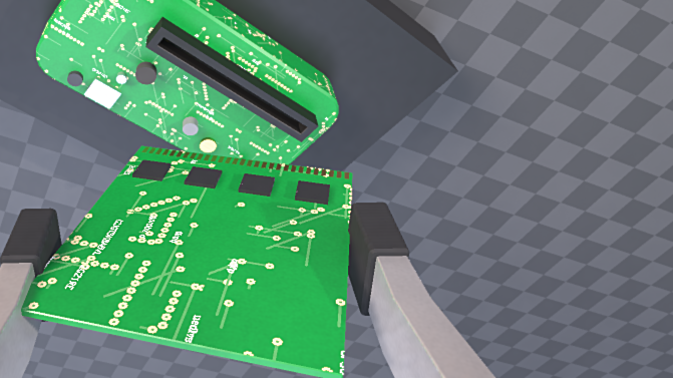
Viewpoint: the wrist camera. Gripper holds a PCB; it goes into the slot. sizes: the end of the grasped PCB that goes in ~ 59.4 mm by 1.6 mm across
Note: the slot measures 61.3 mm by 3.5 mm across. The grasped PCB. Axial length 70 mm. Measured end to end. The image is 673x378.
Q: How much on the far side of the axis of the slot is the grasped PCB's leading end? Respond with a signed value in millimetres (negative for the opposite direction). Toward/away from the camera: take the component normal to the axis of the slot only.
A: -3
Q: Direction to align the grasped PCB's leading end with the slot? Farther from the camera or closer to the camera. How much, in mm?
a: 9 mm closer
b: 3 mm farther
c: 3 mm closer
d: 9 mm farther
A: b
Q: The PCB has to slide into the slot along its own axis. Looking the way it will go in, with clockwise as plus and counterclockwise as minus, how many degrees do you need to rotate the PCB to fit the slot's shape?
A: +37°
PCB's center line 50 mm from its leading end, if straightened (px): (258, 317)
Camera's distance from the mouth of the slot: 19.8 cm
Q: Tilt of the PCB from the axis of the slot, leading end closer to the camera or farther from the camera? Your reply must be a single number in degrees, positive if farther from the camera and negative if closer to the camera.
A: 15
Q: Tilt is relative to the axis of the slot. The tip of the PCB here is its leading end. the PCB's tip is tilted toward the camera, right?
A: no
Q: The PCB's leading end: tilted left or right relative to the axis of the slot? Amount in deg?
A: Right, 13°
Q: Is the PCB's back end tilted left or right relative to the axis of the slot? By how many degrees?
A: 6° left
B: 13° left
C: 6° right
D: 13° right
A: B
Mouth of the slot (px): (236, 88)
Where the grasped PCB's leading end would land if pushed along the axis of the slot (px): (235, 81)
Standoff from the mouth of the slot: 40 mm
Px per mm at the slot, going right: 3.0
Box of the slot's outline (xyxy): [157, 37, 307, 134]
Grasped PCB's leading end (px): (242, 161)
